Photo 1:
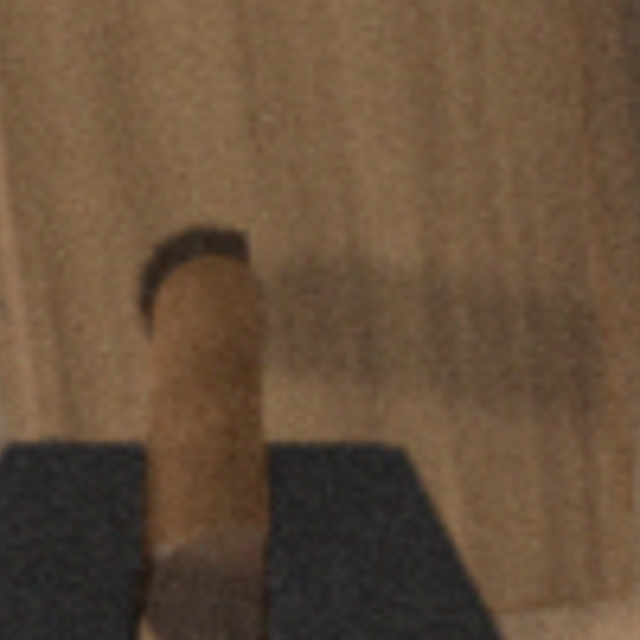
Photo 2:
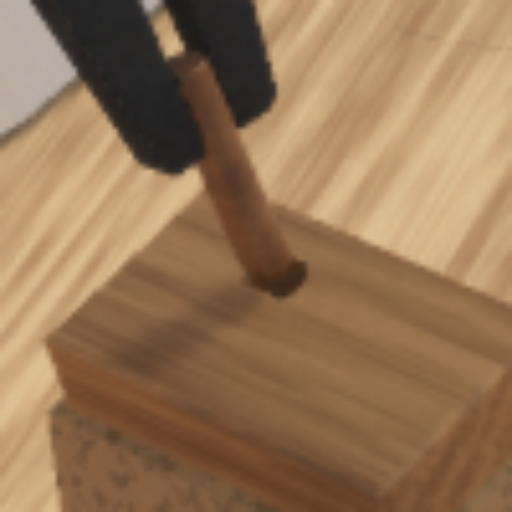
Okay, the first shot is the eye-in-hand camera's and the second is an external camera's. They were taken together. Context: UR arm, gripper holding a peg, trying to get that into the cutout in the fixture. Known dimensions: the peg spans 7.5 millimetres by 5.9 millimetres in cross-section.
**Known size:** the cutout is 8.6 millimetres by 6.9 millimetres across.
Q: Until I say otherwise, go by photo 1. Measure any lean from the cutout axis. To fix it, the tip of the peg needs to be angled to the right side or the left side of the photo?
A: It needs to be angled to the left side.
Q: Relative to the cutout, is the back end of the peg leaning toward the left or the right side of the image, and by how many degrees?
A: Toward the left side, 2.0 degrees
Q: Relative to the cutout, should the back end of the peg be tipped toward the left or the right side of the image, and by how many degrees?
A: Toward the right side, 2.0 degrees
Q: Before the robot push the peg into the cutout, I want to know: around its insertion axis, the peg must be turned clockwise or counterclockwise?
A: Counterclockwise
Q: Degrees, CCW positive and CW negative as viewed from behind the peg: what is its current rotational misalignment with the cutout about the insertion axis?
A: -6.9°
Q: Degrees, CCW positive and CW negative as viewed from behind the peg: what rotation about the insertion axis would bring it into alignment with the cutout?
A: 6.9°
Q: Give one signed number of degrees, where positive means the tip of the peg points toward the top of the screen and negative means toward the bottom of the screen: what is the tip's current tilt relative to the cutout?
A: 12.6
